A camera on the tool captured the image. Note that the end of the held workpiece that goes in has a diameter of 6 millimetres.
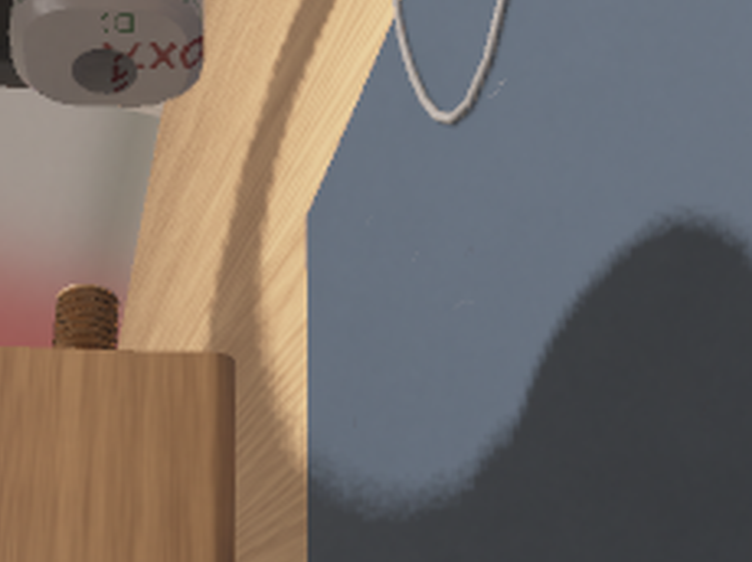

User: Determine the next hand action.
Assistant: It's lined up and straight, so push it straight in.
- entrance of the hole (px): (104, 71)
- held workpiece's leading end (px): (87, 299)
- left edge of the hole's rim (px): (71, 69)
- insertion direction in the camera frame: [-0.01, -0.73, 0.68]
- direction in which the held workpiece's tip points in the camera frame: [-0.01, -0.73, 0.68]
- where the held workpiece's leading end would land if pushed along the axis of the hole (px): (104, 71)
